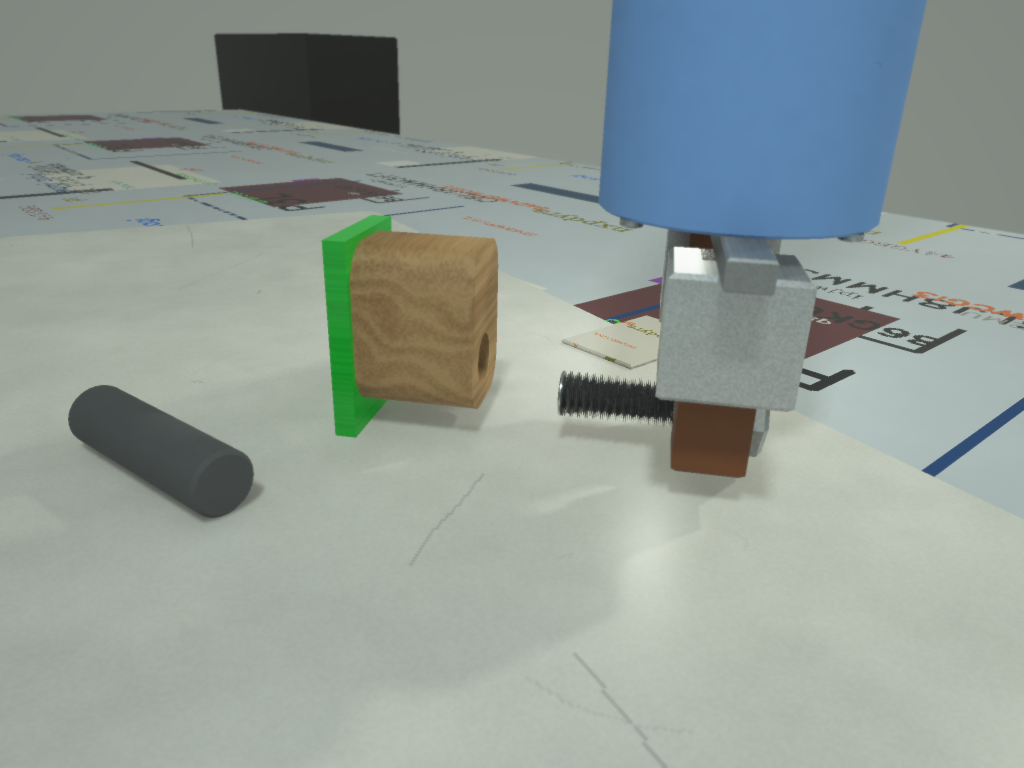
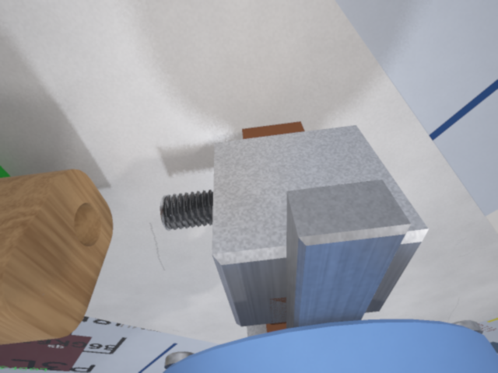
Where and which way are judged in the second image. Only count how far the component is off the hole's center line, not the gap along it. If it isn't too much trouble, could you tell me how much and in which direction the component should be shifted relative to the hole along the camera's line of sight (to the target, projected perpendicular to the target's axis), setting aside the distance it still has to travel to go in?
7.5 mm toward the camera

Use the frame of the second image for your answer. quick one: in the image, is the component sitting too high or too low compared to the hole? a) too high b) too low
a

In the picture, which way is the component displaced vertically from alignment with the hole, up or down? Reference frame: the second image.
Up
